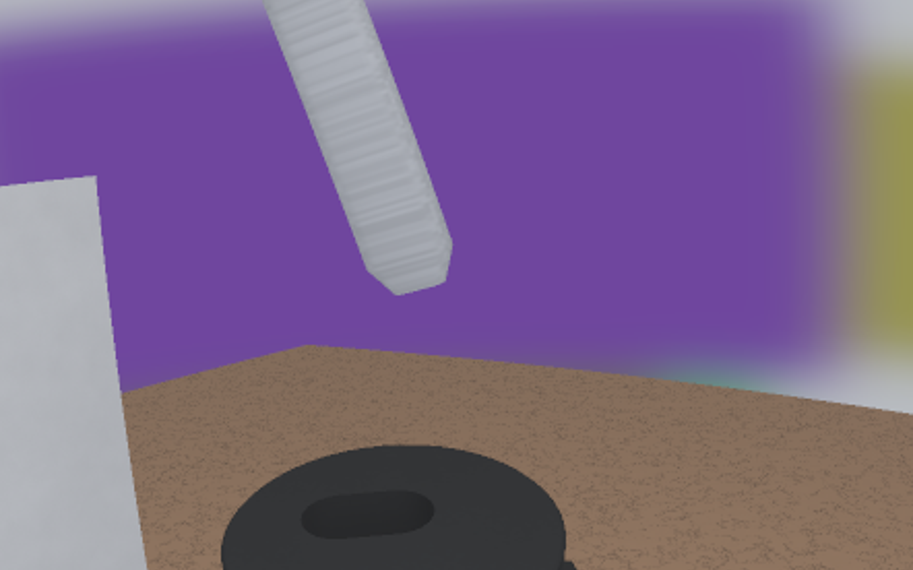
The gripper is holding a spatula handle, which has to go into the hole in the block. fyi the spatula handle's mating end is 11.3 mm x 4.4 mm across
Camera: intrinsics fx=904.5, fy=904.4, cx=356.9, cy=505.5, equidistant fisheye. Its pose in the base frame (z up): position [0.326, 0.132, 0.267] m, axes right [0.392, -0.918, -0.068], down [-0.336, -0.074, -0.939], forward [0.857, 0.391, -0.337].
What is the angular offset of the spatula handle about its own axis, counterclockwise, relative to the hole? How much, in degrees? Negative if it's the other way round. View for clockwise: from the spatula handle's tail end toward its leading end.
-18
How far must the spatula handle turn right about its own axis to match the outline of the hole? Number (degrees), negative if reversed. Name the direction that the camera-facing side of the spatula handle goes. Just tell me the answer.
18
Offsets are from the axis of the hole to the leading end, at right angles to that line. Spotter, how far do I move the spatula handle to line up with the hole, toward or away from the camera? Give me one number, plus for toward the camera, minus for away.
+10.3 mm
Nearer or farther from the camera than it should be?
farther
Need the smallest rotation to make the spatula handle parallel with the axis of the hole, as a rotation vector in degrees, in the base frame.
[16, 1, 4]
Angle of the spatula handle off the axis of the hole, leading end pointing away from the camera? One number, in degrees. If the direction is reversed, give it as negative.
-5
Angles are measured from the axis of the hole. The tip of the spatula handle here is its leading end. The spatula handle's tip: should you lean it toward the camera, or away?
away
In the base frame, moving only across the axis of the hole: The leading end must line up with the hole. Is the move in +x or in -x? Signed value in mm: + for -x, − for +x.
12.5
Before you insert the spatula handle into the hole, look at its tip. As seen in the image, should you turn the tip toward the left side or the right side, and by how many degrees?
The left side, 16 degrees
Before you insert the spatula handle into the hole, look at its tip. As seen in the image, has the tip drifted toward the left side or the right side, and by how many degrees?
The right side, 16 degrees
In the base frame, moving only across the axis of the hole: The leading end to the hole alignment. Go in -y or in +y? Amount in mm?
+y, 4.1 mm
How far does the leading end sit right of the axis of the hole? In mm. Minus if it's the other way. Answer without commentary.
8.5
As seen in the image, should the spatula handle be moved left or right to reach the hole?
Left
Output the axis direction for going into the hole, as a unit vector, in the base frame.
[0.21, 0.08, -0.97]
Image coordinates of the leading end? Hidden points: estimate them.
[420, 286]
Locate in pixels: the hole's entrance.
[367, 513]
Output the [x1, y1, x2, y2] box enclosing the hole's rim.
[301, 490, 434, 539]
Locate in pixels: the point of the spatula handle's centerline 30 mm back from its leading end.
[335, 58]
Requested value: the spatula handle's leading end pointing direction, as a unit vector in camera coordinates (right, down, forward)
[0.34, 0.84, 0.43]
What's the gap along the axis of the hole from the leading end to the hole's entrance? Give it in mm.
26.1 mm
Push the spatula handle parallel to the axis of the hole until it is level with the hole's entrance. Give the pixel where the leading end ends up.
[429, 468]
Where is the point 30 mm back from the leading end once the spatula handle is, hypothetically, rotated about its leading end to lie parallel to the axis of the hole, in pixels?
[404, 44]
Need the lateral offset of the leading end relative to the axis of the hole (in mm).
13.4 mm
